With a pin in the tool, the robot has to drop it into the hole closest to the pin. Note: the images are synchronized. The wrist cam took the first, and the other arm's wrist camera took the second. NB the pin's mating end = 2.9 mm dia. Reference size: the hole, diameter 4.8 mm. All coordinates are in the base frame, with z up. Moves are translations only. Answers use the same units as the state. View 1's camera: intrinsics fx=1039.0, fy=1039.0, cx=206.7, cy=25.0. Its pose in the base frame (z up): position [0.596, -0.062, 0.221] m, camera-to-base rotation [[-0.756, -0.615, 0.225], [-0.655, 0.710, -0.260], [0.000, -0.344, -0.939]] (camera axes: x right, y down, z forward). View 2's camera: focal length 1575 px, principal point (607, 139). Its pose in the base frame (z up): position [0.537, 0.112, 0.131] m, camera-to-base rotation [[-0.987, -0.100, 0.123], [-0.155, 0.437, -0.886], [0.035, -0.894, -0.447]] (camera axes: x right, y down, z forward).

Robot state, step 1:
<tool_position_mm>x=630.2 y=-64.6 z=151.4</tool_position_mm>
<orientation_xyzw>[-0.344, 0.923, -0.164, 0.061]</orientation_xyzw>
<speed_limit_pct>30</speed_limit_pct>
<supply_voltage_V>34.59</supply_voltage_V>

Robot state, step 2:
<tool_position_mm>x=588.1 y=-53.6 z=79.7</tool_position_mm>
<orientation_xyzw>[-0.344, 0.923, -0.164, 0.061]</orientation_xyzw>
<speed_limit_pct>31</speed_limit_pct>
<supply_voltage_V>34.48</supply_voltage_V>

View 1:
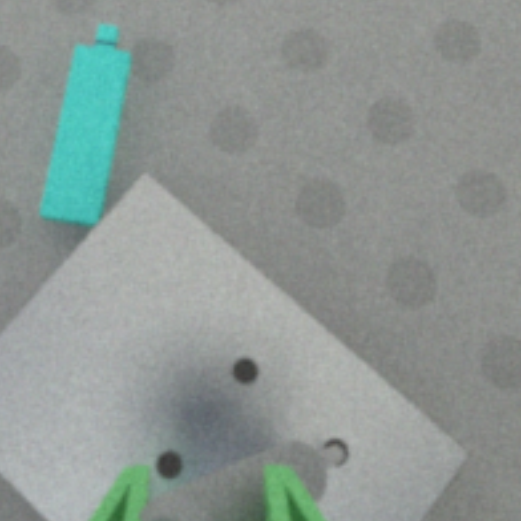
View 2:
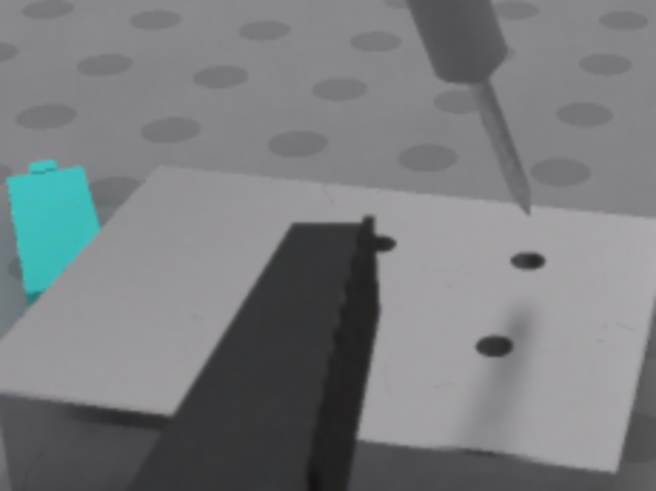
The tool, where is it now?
x=588.1 y=-53.6 z=79.7
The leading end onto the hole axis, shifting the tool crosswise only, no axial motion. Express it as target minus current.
x=-0.1 y=0.5 z=0.0
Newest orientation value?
[-0.344, 0.923, -0.164, 0.061]
